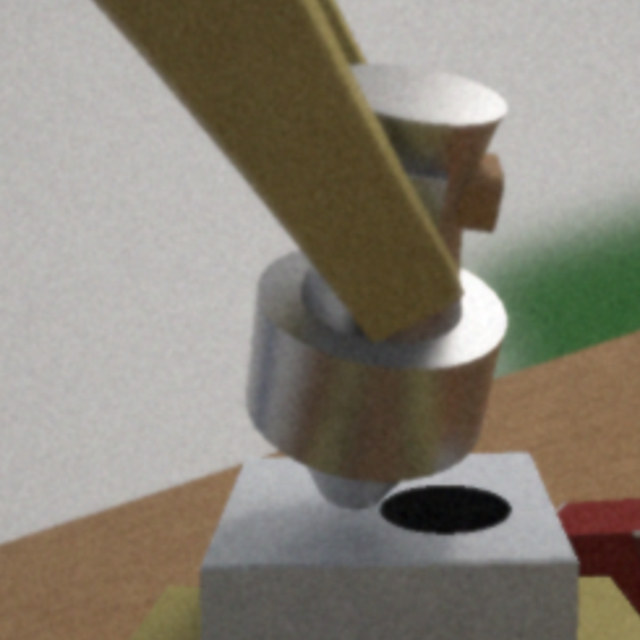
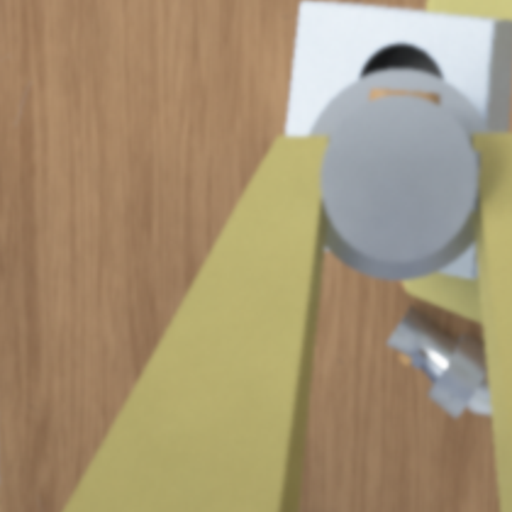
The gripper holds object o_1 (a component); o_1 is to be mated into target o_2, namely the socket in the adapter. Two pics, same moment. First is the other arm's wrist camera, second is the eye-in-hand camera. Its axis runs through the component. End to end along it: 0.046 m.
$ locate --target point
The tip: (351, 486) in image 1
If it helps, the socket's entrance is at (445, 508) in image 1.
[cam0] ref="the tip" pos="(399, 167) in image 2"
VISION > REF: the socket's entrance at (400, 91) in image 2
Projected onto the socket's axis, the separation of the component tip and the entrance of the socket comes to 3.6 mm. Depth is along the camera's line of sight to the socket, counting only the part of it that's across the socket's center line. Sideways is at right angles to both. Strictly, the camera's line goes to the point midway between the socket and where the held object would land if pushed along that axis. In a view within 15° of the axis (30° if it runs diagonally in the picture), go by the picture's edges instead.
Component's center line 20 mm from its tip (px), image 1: (376, 333)
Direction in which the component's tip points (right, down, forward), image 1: [-0.16, 0.90, 0.42]
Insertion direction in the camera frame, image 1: [0.01, 0.99, 0.11]
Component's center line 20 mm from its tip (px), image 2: (399, 170)
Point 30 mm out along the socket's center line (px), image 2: (322, 109)
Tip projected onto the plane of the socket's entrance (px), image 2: (407, 163)
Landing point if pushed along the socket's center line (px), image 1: (351, 517)
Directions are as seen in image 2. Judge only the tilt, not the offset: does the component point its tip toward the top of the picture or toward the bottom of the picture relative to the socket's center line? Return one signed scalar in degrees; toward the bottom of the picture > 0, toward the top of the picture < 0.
+1
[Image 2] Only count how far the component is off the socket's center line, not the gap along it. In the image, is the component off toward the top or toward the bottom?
Bottom
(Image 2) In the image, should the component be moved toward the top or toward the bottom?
Top
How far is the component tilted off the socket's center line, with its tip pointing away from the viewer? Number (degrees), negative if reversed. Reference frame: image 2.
+21
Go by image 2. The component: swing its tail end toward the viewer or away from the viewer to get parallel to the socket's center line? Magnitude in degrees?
21° away
